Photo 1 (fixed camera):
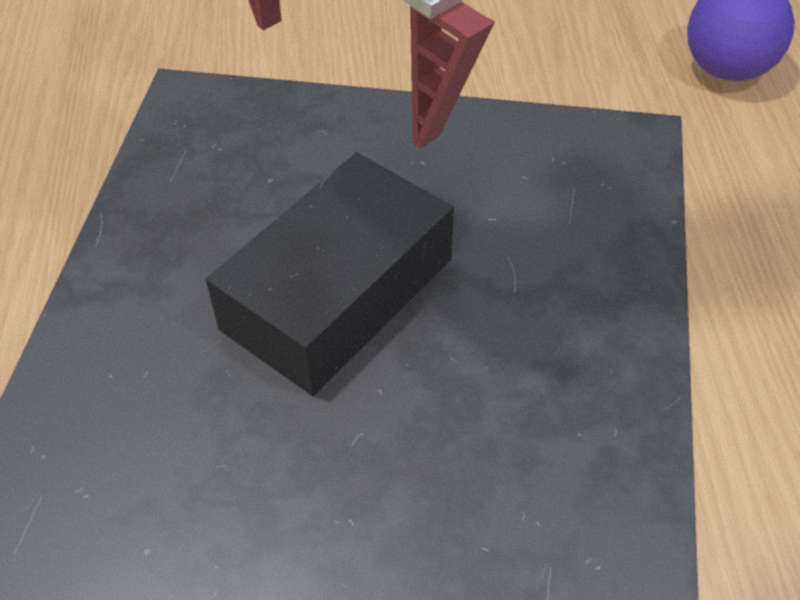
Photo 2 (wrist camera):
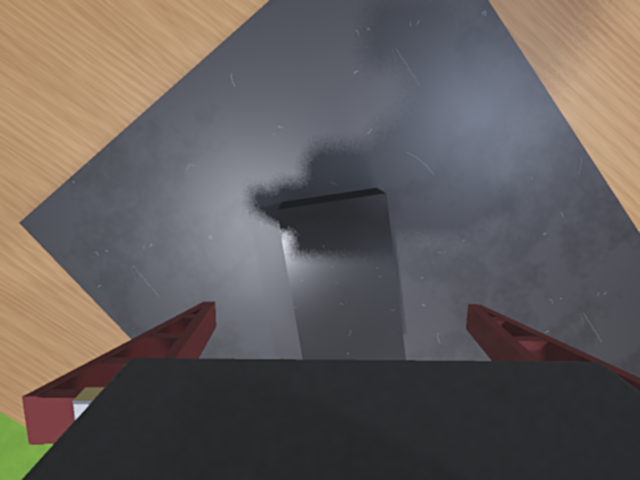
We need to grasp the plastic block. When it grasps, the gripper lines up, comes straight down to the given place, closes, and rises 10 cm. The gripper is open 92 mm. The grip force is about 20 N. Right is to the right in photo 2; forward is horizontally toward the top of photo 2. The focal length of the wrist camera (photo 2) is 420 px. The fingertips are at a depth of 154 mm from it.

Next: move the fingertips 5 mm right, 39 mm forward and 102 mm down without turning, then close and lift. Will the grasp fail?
Yes.

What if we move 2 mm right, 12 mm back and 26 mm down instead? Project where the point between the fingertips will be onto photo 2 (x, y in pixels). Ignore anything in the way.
(341, 318)

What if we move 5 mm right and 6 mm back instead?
(354, 331)

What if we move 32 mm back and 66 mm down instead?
(333, 325)
